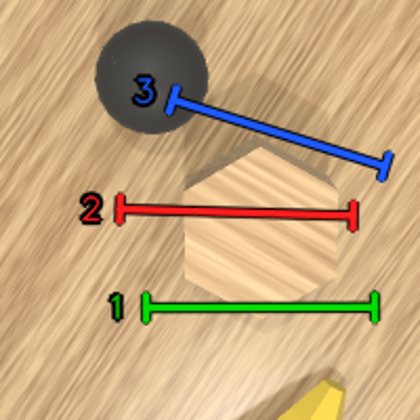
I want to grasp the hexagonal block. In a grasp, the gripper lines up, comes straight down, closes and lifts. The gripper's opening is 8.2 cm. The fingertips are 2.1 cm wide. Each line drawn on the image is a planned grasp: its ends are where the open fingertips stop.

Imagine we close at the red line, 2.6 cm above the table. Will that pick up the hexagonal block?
Yes.
